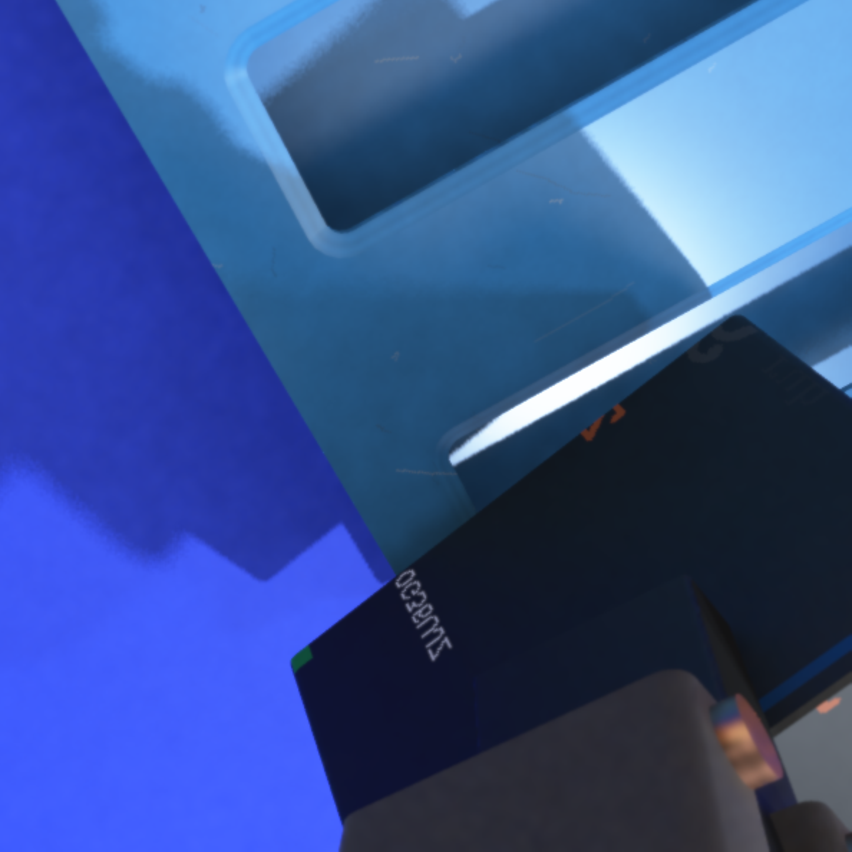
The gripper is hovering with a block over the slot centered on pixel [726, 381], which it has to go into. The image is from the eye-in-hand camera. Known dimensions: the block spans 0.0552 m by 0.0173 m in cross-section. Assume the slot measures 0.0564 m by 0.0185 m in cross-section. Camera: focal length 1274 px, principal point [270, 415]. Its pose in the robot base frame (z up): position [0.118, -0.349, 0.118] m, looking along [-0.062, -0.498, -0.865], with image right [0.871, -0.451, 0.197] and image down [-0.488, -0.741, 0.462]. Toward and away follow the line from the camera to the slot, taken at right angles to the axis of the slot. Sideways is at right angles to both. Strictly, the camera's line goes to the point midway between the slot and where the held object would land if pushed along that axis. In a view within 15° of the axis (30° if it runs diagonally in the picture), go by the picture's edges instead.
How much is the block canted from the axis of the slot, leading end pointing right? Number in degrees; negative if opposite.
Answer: 0
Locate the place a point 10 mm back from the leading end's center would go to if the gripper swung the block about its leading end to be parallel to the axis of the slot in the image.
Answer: [590, 601]
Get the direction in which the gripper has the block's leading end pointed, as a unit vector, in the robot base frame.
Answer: [0.01, -0.01, -1.00]
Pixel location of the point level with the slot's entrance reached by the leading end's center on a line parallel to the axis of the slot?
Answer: [530, 516]
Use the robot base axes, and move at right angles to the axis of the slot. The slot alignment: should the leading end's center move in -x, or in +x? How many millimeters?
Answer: +x, 23.6 mm
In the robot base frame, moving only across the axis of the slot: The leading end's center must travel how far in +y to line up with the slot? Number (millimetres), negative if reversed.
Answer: +3.0
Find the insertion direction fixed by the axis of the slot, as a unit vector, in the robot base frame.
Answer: [0.00, 0.00, -1.00]
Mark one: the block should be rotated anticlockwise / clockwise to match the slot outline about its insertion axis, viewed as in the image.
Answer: clockwise
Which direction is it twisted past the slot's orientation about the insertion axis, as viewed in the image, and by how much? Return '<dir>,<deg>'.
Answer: counterclockwise,12
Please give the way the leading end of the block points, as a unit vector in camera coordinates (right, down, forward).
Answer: [-0.19, -0.46, 0.87]
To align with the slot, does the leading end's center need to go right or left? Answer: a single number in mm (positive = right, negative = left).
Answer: +23.6
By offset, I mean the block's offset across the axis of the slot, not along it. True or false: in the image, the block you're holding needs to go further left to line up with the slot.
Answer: False
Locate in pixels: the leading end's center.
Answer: [548, 542]
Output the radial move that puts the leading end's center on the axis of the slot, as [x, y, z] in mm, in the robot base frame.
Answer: [23.6, 3.0, 0.0]
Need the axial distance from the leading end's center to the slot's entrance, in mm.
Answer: 4.9 mm
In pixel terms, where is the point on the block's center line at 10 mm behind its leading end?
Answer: [589, 600]
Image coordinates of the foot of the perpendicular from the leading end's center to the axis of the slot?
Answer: [752, 403]
